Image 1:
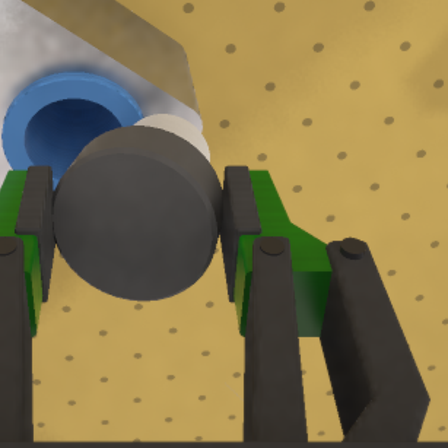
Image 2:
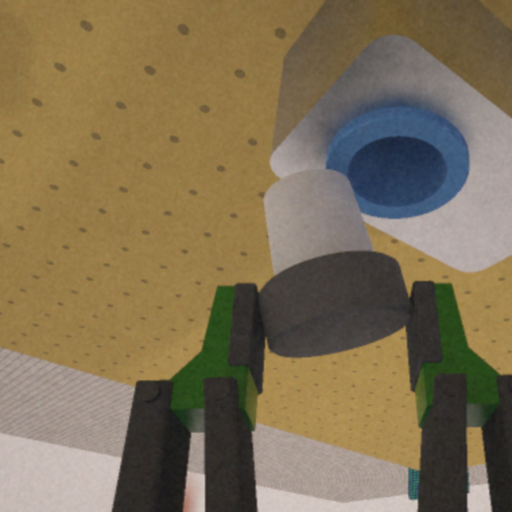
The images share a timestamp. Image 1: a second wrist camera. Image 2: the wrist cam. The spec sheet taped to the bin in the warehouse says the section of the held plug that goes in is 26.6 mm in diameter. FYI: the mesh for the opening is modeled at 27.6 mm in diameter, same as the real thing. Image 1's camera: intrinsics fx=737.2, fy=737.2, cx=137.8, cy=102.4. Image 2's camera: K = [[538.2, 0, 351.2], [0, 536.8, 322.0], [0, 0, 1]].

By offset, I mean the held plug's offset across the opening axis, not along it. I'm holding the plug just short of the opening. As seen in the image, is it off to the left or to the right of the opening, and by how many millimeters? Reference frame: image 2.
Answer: To the left, 24.3 mm

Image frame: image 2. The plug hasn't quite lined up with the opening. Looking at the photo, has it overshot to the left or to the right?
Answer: It has overshot to the left.

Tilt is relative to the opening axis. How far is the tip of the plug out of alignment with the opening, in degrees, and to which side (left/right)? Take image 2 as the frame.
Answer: 16 degrees, left

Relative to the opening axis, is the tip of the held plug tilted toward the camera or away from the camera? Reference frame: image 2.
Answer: toward

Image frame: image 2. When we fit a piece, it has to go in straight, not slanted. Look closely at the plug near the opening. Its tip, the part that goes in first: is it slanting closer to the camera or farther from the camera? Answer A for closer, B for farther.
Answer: A
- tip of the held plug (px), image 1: x=165, y=156
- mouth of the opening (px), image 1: x=74, y=141
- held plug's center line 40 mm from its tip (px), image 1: x=131, y=227
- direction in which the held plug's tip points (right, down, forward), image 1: [0.22, -0.32, 0.92]
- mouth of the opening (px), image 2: x=396, y=174
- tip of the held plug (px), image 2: x=307, y=194
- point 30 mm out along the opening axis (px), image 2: x=398, y=264
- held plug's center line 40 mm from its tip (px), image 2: x=341, y=333
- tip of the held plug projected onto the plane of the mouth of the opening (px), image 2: x=309, y=171
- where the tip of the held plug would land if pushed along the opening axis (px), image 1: x=163, y=139

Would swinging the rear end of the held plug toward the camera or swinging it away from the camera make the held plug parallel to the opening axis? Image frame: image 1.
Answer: away

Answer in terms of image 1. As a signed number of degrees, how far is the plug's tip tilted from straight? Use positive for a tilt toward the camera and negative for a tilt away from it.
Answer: -12°
